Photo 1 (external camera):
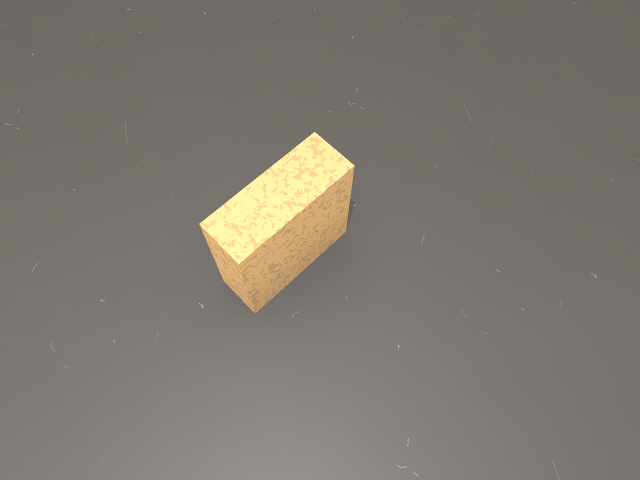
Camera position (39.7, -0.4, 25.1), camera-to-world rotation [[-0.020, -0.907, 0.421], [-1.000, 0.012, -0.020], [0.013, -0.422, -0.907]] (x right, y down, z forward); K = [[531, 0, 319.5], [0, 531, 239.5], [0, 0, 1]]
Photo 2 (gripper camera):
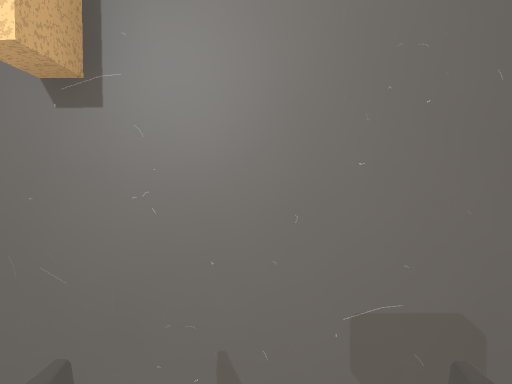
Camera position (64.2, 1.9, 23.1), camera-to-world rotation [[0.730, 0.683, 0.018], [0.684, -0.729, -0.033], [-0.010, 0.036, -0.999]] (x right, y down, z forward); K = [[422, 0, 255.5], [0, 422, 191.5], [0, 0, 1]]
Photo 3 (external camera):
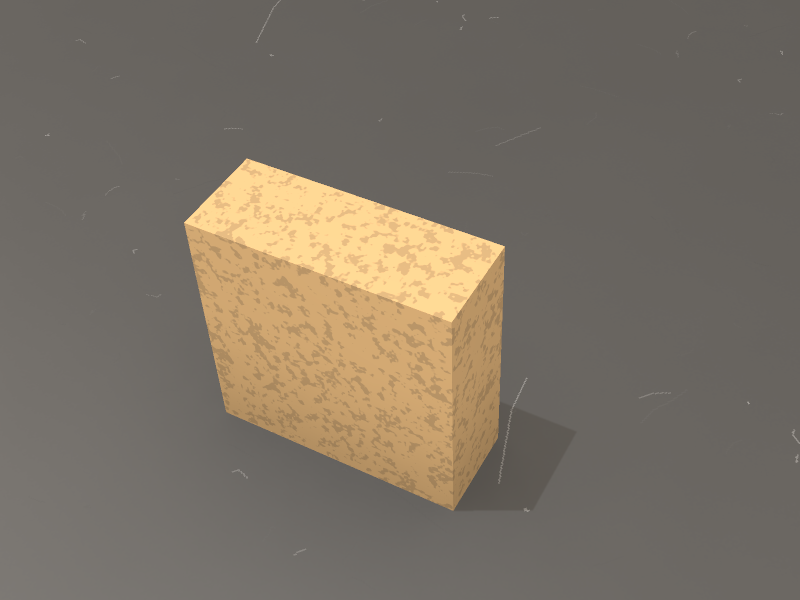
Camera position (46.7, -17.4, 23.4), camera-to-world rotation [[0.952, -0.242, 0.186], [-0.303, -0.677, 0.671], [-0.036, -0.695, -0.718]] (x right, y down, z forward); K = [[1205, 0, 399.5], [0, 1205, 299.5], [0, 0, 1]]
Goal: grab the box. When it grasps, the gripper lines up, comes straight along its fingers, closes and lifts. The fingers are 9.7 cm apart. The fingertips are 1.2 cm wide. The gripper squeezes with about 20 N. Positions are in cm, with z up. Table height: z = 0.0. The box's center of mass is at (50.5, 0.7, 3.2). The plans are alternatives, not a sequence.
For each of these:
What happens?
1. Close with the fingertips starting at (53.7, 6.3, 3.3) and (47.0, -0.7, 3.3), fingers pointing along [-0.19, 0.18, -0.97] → It's held firmly, and lifts cleanly.
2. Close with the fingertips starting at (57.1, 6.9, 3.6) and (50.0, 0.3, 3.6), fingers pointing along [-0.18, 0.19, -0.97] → A finger hits the box on the way in.
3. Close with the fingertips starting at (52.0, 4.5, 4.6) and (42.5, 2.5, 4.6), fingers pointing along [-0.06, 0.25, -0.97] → It slips out as the fingers close.
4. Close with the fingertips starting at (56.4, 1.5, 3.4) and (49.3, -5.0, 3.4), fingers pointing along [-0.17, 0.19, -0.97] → It's held firmly, and lifts cleanly.
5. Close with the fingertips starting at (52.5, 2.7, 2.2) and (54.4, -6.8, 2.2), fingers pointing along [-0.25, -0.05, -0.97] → A finger catches its edge, and pushes it aside.
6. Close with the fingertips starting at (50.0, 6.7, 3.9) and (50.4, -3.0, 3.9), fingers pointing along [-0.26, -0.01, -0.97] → It's held firmly, and lifts cleanly.
